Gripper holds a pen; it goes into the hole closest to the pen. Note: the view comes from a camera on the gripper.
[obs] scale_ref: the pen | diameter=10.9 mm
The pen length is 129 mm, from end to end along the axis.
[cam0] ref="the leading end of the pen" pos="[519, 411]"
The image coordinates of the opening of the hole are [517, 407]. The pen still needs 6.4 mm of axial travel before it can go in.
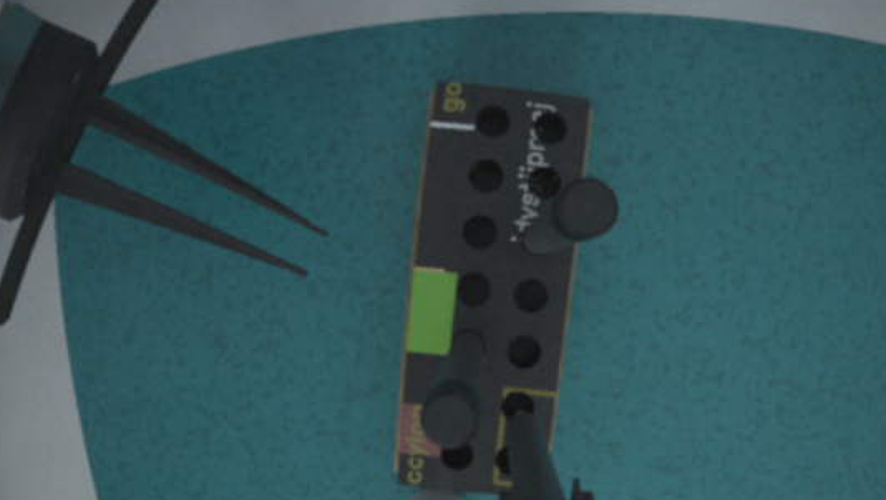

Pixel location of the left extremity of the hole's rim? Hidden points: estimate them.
[501, 407]
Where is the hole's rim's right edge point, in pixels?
[534, 407]
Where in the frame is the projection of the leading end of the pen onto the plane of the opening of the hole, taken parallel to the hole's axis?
[518, 407]
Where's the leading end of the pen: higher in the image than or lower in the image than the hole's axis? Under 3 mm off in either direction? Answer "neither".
neither
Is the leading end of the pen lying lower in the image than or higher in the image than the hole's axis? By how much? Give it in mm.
0.0 mm
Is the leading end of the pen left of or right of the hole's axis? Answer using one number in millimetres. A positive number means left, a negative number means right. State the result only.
-0.1
